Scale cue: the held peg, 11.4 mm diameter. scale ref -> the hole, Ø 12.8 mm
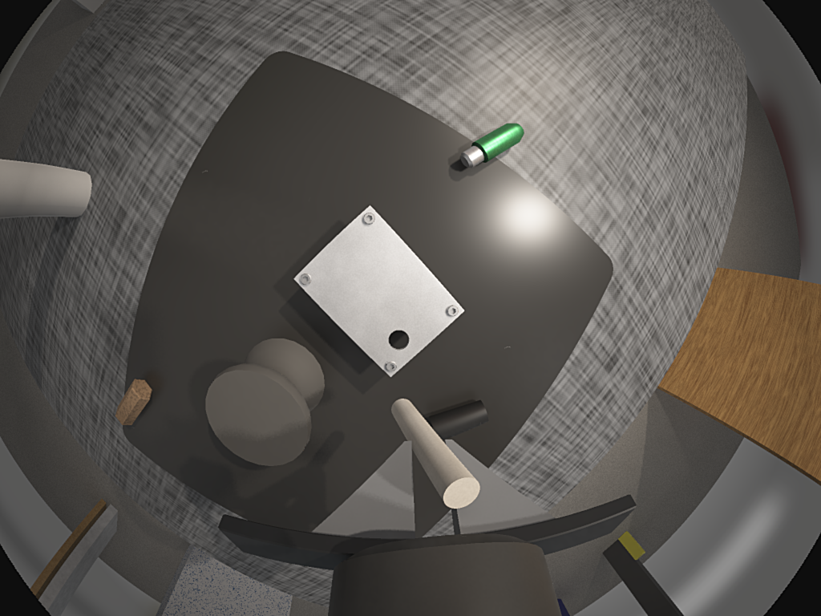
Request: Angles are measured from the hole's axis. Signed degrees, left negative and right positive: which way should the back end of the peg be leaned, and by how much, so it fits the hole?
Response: -10°

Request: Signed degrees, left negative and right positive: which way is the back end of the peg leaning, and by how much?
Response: +10°

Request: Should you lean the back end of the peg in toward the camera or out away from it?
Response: away

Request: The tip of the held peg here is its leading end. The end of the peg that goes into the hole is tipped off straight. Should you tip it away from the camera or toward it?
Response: toward

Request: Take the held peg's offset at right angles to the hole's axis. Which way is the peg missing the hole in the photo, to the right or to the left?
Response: It's missing it to the left.

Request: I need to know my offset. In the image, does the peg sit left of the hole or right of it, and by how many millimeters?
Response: Left of it, 6.2 mm

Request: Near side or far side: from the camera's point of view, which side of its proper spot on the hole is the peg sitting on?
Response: Far side
